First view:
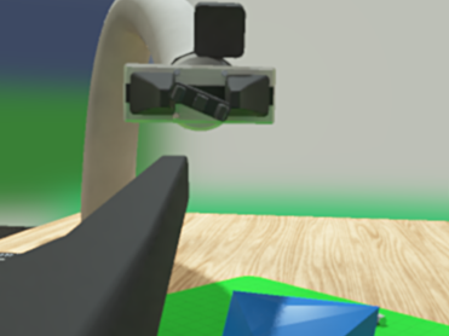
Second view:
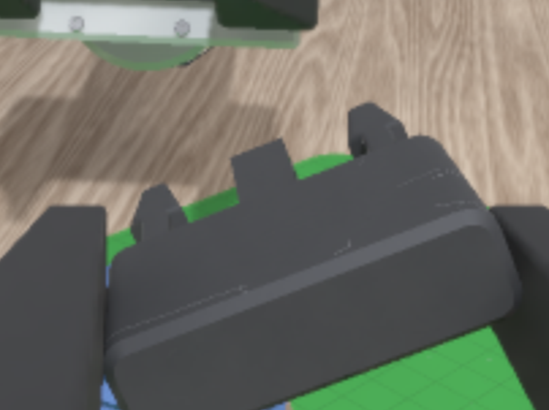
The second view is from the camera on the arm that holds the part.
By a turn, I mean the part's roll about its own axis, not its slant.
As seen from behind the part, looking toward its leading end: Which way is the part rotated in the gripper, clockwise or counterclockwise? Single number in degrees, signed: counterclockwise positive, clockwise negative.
23
